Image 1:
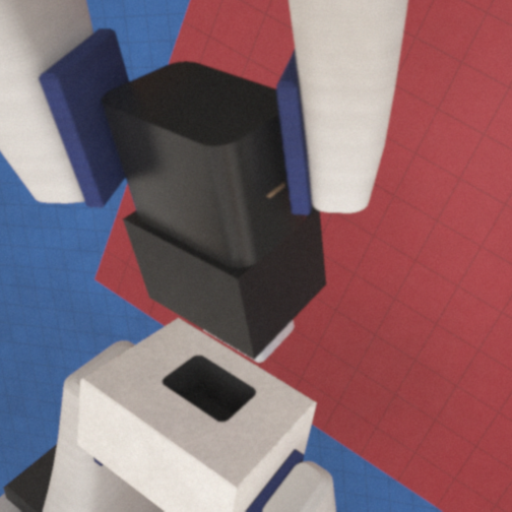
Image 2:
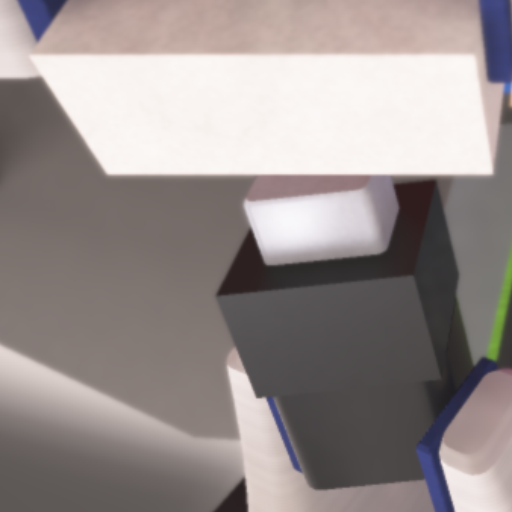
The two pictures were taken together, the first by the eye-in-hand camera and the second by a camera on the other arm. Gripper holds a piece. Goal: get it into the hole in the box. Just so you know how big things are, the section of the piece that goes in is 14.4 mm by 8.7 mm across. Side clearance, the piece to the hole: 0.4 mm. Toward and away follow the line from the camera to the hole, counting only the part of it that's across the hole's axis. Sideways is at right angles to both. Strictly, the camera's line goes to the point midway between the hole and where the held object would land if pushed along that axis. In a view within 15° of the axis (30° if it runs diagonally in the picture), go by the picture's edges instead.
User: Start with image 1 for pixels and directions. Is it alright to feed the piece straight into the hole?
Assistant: No. Swing the piece's rear end 14 degrees to the right and 10 degrees further from the camera, pivoting on its tip. Turn it 3 degrees anticlockwise, as seen from its rear end. Shift the piece 4.7 mm to the left and 3.3 mm further from the camera. Then push it straight in.
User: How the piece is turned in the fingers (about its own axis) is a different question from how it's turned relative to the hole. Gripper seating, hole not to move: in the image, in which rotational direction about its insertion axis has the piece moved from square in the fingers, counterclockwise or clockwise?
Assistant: Clockwise
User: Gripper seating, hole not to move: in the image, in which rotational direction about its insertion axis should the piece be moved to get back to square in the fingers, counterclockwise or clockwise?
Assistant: Counterclockwise
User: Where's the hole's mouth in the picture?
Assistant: (209, 386)
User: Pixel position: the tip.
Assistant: (247, 328)
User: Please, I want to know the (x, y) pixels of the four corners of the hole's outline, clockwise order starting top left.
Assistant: (158, 381), (198, 352), (259, 391), (223, 425)
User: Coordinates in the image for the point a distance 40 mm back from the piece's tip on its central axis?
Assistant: (205, 128)
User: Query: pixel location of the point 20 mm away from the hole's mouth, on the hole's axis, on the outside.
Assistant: (223, 298)
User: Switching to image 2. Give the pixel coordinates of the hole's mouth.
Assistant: (331, 74)
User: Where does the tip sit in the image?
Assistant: (314, 172)
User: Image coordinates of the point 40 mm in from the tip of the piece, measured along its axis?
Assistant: (389, 410)
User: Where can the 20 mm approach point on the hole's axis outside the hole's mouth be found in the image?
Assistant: (369, 189)
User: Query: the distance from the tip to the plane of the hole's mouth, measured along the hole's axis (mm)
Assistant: 16.9 mm
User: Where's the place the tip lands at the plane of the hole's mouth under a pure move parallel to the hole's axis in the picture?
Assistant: (276, 73)
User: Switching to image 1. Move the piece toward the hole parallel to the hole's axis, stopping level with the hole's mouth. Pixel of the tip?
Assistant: (234, 401)
